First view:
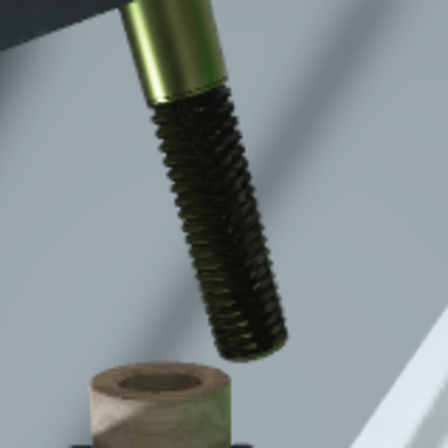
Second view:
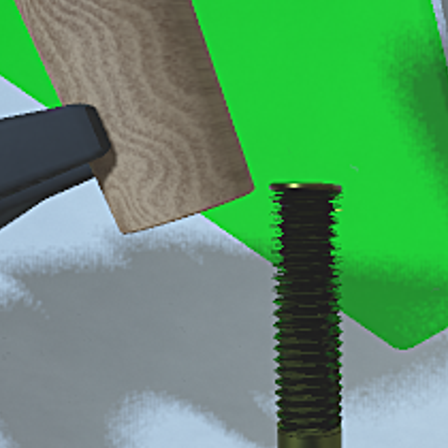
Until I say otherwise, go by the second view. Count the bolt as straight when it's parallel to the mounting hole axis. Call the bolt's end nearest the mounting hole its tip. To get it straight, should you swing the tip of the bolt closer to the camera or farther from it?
closer
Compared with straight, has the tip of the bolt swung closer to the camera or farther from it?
farther
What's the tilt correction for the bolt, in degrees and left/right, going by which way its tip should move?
18.1° left
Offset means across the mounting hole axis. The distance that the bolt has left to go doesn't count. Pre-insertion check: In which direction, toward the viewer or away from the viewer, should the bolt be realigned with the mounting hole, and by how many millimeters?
Toward the viewer, 8.2 mm
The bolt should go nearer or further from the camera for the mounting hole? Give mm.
Nearer, 8.2 mm.
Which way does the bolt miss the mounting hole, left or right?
right
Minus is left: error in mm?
23.8 mm
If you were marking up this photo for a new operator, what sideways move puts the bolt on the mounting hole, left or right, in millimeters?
Left, 23.8 mm
